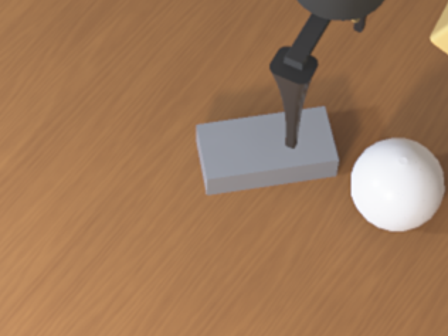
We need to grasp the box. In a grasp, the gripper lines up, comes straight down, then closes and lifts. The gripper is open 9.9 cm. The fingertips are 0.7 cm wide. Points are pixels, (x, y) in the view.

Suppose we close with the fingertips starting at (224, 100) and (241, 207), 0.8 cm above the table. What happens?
It's held firmly, and lifts cleanly.
